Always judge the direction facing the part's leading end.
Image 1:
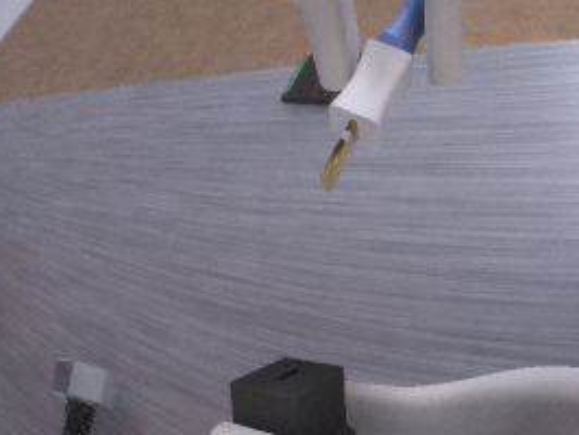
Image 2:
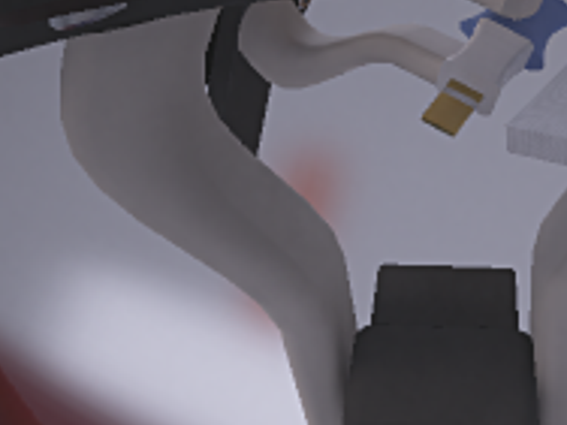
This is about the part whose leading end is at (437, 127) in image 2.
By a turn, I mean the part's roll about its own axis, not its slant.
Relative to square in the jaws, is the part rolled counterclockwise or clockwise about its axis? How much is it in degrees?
4.8 degrees clockwise
